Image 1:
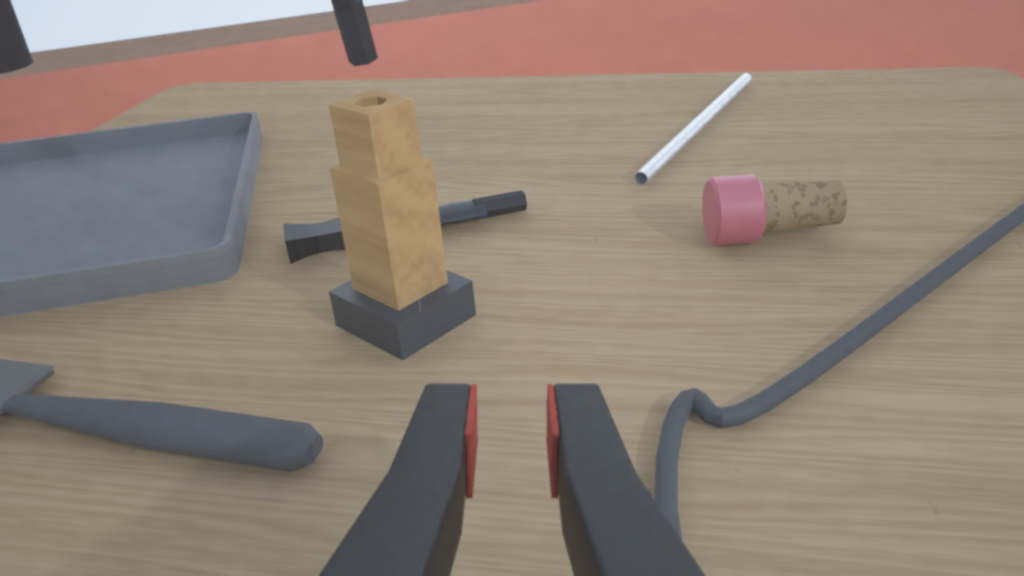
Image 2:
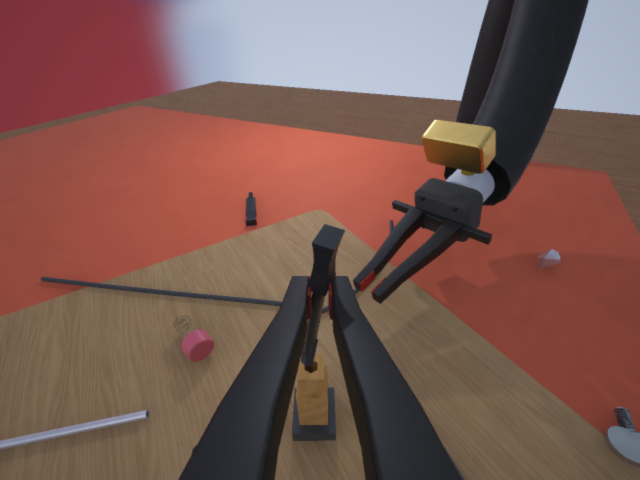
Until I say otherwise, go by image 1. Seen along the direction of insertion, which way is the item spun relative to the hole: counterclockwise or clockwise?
It's spun clockwise.
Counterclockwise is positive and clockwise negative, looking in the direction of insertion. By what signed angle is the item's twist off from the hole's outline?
-20°
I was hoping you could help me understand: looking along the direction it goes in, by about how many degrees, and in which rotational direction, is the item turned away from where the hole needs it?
20° clockwise
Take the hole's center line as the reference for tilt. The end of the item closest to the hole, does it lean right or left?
It leans right.
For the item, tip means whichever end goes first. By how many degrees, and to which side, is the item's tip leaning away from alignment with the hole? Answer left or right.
6 degrees, right
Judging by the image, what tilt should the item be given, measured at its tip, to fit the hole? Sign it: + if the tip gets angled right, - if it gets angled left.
-6°
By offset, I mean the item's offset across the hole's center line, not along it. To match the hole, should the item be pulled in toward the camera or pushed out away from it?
Pulled in
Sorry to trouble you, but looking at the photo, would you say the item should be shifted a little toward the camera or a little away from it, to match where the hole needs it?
toward
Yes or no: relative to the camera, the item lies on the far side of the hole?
Yes
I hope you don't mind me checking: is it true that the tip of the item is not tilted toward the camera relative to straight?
Yes
